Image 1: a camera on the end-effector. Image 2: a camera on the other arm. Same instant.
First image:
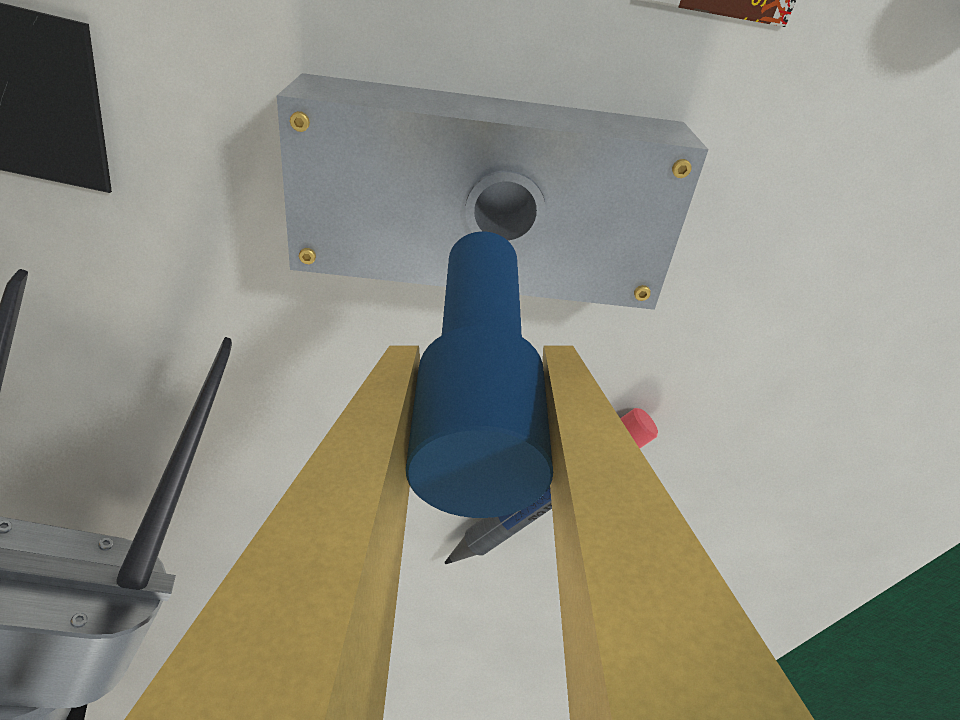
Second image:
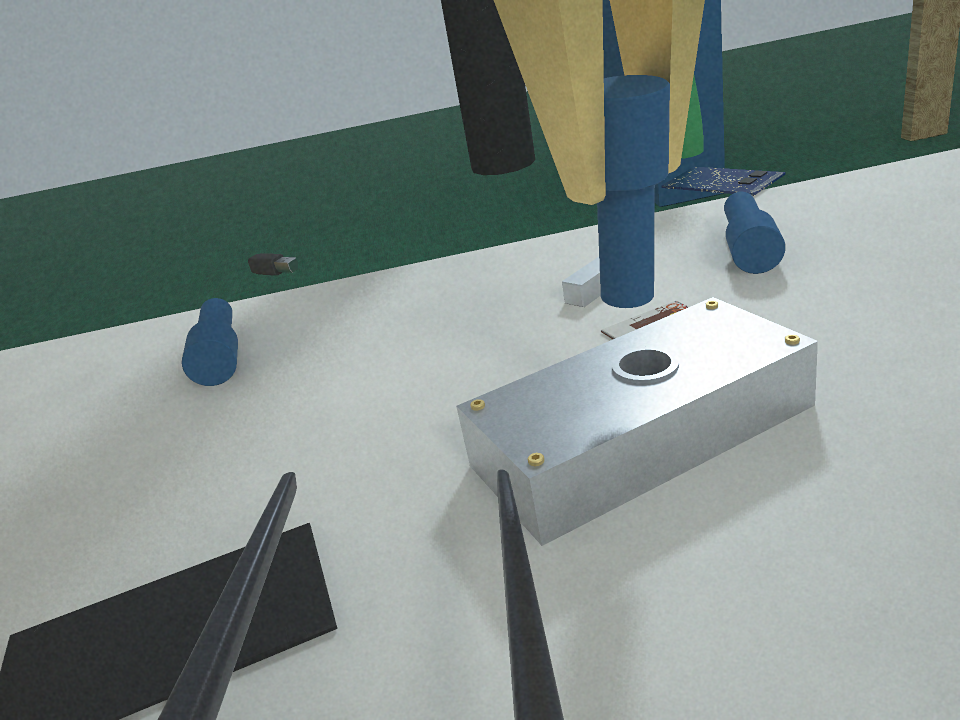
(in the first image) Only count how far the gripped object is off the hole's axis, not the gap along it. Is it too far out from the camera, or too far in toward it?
Too far out from the camera, 0.8 mm.
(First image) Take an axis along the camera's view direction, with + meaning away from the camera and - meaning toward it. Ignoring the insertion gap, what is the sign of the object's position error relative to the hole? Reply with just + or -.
+
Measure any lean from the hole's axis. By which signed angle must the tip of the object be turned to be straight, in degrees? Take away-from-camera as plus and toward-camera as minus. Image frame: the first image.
+5°
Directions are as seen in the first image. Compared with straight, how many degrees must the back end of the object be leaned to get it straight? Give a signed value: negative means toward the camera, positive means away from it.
-5°
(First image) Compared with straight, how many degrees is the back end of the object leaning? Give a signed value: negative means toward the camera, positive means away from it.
+5°
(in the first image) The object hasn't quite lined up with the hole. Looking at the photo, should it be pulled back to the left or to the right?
It should be pulled back to the right.
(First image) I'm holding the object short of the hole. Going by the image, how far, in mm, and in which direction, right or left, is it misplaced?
5.9 mm, left
